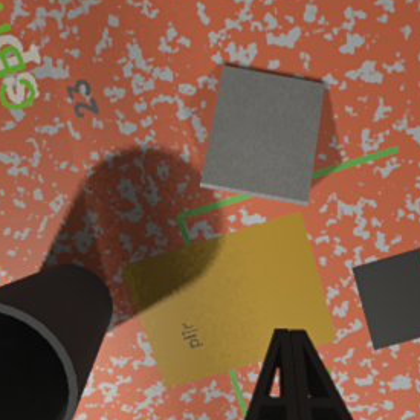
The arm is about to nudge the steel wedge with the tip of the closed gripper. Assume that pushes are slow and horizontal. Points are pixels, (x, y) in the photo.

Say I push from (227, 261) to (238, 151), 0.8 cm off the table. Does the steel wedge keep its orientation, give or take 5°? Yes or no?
No
